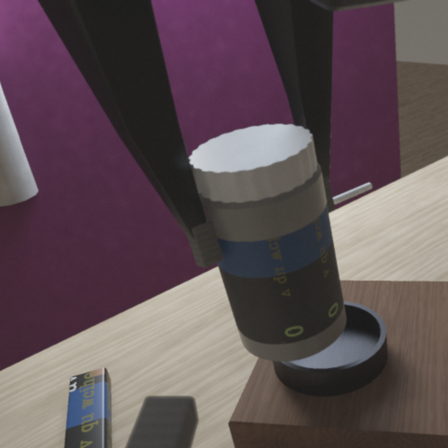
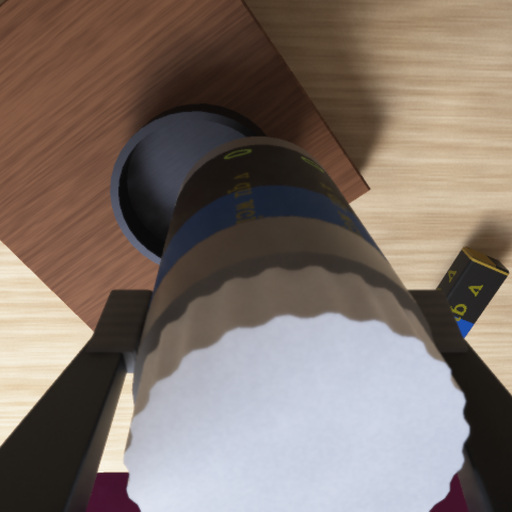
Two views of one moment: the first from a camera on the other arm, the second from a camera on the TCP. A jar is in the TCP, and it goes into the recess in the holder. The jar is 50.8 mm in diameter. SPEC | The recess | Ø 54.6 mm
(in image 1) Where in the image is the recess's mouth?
(327, 333)
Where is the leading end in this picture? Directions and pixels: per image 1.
(294, 327)
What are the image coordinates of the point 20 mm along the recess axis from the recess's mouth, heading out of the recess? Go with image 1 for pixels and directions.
(323, 300)
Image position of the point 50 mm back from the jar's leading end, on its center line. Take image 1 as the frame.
(272, 237)
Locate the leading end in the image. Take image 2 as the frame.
(257, 213)
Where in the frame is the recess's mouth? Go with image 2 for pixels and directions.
(198, 198)
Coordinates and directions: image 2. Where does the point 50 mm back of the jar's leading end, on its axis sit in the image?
(273, 300)
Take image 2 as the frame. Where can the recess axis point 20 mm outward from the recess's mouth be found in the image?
(191, 221)
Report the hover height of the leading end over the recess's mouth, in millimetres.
15.4 mm
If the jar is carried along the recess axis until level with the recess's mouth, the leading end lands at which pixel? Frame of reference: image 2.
(257, 196)
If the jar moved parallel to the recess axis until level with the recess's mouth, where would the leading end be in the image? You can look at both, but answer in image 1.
(298, 353)
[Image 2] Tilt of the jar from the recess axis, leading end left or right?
left
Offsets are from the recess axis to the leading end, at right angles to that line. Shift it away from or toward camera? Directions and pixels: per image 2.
Away
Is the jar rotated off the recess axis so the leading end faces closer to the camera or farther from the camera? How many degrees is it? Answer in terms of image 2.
farther, 1°
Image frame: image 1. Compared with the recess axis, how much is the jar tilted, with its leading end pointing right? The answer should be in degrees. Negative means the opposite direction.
3
